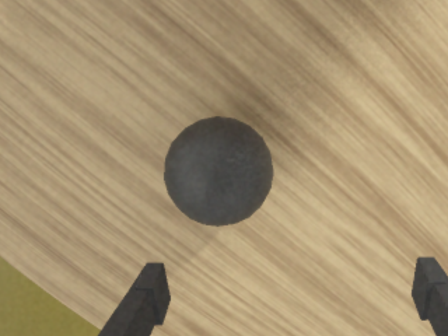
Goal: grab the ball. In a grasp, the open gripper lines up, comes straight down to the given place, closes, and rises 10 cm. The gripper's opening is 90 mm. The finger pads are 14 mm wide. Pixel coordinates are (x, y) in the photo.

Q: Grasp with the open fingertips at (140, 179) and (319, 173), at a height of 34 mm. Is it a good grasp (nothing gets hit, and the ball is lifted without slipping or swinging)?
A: Yes.
